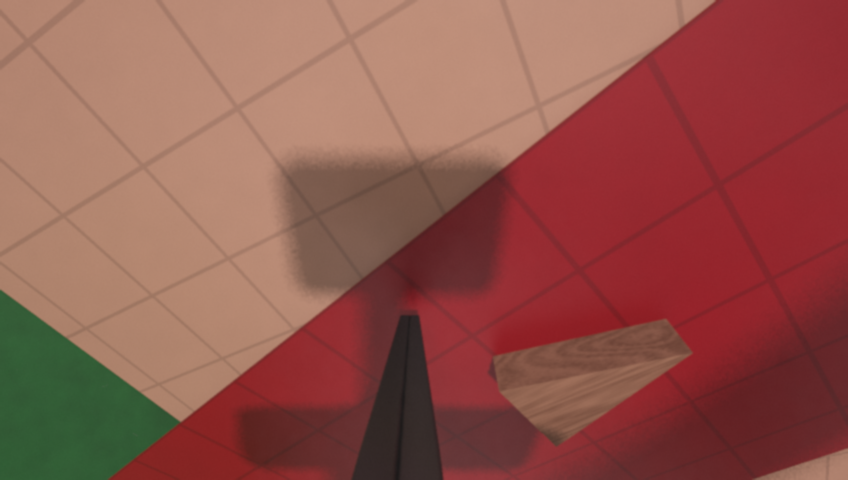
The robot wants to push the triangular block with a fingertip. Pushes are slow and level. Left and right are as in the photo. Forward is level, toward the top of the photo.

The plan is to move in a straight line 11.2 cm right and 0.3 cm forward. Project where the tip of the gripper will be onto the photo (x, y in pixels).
(746, 323)

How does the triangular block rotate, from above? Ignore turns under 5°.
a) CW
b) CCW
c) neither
c
